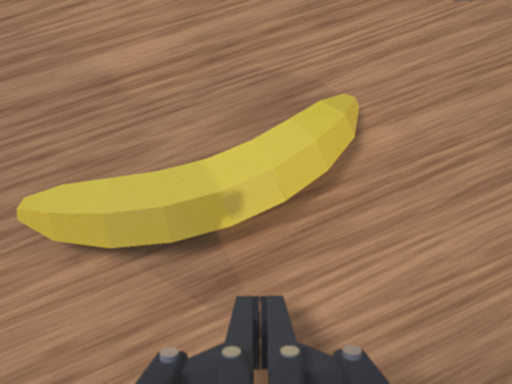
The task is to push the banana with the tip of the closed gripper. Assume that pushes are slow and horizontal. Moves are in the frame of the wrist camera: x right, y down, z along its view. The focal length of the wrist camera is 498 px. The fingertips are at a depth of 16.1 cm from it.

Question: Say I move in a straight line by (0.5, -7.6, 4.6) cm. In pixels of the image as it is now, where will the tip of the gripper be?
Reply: (270, 109)

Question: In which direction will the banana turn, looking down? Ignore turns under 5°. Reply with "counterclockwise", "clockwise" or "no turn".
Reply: counterclockwise

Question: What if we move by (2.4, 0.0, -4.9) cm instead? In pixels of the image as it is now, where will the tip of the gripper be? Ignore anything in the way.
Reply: (368, 373)

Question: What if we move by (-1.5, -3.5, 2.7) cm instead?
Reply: (220, 209)

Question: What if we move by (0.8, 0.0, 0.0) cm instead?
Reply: (284, 319)

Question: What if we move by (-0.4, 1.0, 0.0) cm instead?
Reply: (247, 349)
